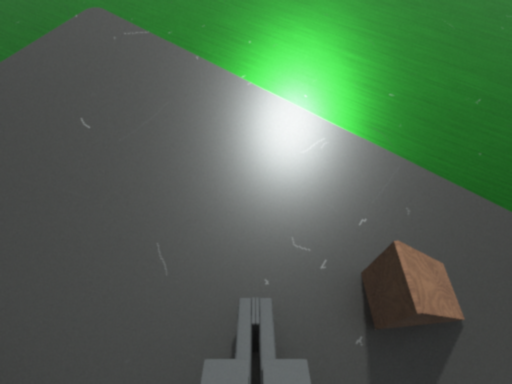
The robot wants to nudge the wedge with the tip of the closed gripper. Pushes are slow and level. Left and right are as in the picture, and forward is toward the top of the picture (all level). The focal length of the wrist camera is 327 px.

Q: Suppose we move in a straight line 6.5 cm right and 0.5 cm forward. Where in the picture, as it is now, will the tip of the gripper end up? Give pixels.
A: (380, 300)

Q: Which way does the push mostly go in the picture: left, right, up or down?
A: right

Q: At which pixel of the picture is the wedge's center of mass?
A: (410, 289)

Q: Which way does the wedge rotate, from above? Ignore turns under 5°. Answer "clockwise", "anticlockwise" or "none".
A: none
